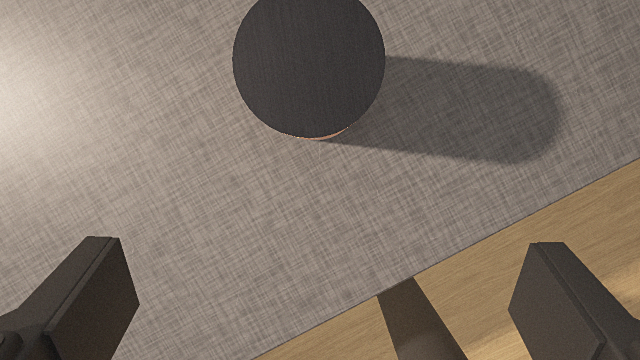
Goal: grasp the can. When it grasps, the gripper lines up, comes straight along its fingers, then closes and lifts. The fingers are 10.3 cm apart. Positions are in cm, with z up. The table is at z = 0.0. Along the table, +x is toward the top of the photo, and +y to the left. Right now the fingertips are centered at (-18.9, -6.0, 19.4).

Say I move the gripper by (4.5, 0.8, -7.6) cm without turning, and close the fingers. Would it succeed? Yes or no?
No

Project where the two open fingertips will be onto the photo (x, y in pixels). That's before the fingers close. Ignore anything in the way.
(190, 120) and (422, 122)
